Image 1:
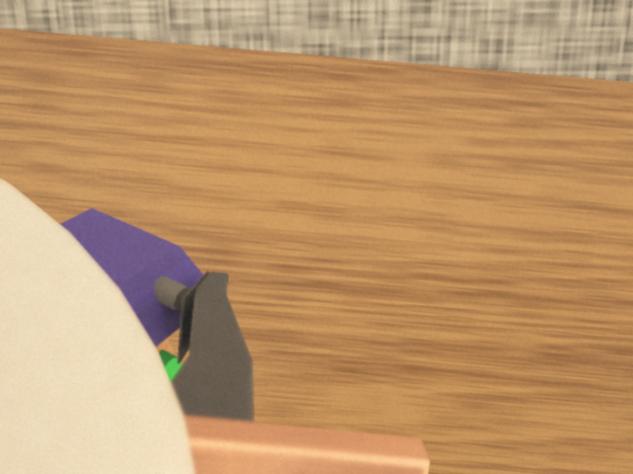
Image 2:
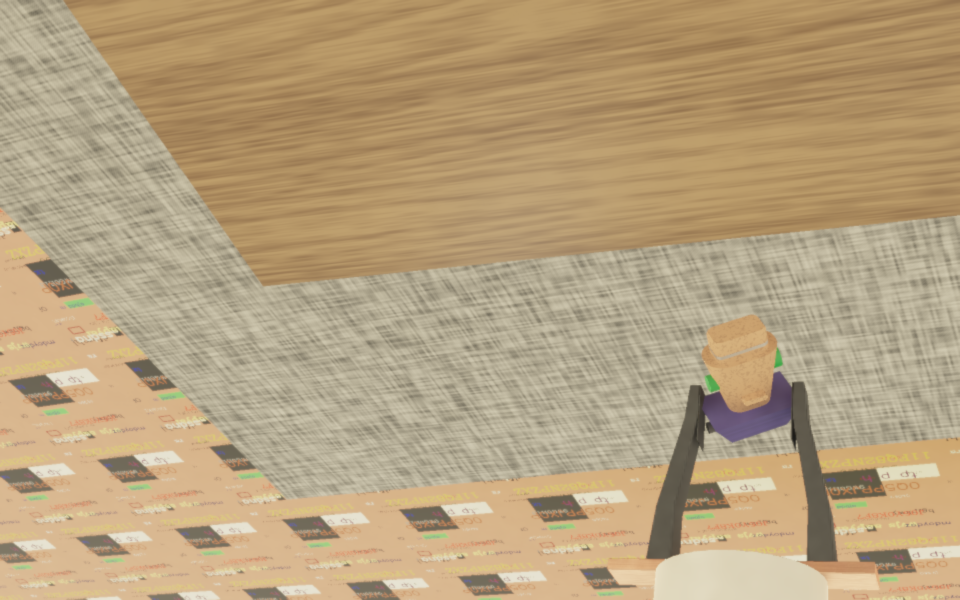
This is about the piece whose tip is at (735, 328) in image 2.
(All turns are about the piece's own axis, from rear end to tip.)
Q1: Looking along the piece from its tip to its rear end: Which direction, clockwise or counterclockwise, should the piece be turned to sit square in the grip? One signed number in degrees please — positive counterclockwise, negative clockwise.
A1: -27
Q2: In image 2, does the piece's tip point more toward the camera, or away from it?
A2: toward
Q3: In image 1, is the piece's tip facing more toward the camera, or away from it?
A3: away
